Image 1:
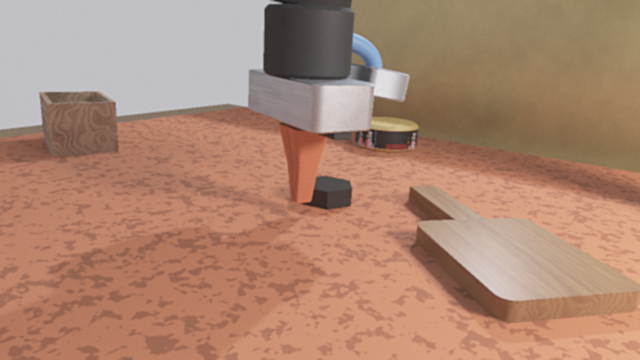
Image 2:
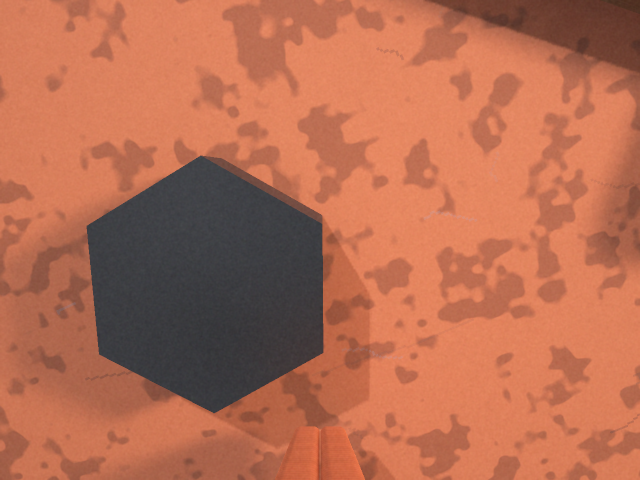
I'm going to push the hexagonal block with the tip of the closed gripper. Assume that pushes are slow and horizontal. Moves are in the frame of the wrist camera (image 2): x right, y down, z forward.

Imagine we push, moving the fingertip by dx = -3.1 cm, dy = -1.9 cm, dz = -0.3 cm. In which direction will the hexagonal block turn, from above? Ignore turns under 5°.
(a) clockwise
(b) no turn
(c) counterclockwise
a
